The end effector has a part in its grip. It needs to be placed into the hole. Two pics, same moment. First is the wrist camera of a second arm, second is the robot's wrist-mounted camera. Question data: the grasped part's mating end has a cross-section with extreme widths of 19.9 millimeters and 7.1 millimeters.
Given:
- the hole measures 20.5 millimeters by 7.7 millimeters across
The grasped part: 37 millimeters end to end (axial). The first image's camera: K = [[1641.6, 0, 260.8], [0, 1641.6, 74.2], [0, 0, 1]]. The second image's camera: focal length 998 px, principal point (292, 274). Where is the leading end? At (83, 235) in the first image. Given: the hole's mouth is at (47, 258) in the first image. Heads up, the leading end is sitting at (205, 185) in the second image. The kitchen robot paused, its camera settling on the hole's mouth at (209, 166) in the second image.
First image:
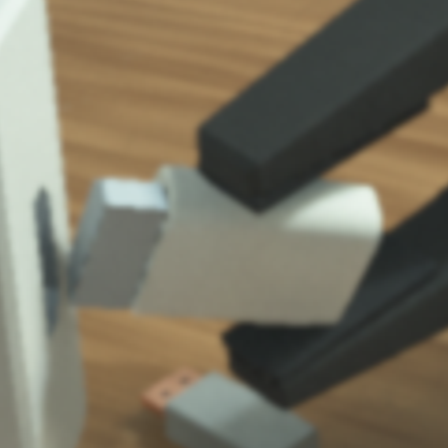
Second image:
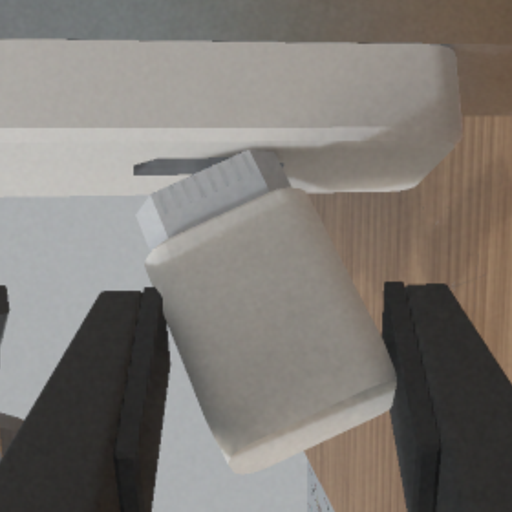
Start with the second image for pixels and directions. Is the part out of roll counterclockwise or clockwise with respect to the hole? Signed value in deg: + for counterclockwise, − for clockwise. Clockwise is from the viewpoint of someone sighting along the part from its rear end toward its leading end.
+16
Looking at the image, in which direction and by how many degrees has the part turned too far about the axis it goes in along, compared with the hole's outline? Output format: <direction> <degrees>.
counterclockwise 16
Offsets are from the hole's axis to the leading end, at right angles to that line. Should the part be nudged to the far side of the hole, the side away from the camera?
Yes
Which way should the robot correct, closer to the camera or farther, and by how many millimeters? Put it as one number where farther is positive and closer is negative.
+4.1 mm
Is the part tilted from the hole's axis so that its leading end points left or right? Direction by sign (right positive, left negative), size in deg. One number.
-18
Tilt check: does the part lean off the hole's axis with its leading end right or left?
Left
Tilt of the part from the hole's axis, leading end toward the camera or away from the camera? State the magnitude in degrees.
Away, 20°
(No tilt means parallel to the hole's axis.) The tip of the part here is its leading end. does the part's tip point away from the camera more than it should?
yes
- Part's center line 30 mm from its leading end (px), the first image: (301, 252)
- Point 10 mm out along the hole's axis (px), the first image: (125, 261)
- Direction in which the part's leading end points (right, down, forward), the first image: [-0.94, -0.11, -0.33]
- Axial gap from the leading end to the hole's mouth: 3.8 mm
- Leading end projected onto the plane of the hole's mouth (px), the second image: (204, 157)
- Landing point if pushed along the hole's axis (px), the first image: (54, 234)
